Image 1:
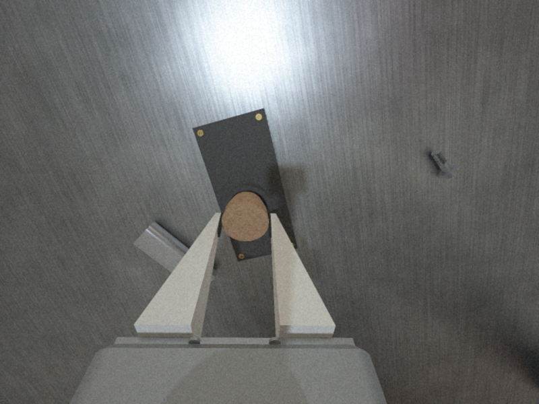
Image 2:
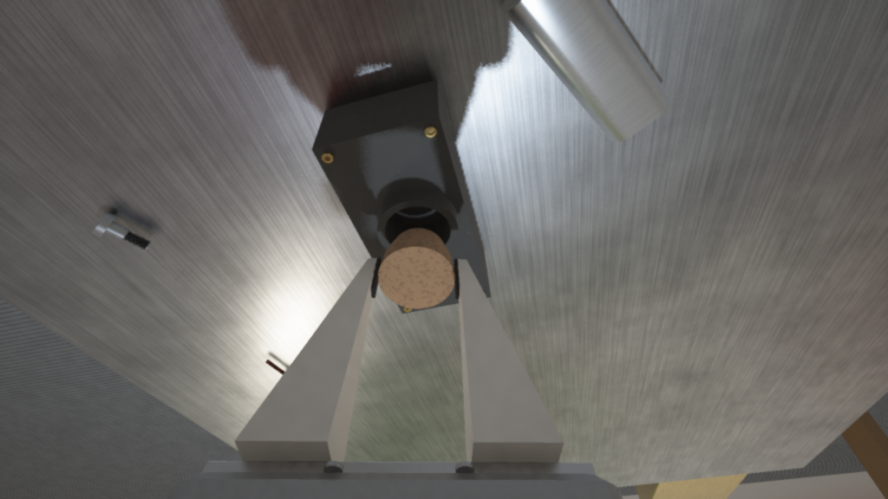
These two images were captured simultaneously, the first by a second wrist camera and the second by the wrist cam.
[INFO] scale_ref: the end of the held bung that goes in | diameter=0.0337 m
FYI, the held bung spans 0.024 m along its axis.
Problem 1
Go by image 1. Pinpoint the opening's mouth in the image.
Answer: [247, 209]
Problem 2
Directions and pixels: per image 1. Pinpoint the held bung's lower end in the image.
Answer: [246, 205]
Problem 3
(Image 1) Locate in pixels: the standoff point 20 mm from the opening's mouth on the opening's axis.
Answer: [245, 218]
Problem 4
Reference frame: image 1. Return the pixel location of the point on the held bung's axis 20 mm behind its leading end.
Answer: [245, 219]
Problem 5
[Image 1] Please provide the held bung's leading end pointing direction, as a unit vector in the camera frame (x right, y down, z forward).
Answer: [-0.01, -0.54, 0.84]
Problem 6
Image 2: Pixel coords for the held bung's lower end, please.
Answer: [418, 250]
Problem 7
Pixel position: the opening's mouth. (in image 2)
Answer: [417, 232]
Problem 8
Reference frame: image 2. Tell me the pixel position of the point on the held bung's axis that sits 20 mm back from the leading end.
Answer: [417, 273]
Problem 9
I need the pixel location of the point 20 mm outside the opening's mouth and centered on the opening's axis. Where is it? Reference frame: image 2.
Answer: [417, 260]
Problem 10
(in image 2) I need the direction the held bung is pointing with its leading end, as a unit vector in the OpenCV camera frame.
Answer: [-0.01, -0.54, 0.84]
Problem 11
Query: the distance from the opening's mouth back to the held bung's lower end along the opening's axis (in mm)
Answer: 7.7 mm
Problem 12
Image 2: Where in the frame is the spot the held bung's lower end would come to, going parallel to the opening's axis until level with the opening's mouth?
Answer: [418, 240]
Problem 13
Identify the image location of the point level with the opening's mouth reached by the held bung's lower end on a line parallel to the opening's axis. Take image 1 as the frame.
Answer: [247, 202]
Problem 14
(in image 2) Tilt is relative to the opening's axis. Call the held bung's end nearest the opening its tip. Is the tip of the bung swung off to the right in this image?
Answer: Yes.
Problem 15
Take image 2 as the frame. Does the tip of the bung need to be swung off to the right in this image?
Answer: No.
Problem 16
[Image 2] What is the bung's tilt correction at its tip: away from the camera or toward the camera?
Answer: The tip needs 12° toward the camera.
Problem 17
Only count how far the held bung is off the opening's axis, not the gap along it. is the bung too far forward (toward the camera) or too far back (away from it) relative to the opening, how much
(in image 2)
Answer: too far back, 5.9 mm
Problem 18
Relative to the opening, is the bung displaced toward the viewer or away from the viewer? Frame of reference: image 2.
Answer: Away from the viewer
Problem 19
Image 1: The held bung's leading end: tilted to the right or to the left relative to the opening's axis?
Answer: Left
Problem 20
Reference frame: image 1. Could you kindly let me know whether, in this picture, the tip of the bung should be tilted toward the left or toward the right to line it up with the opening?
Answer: The tip should be tilted toward the right.
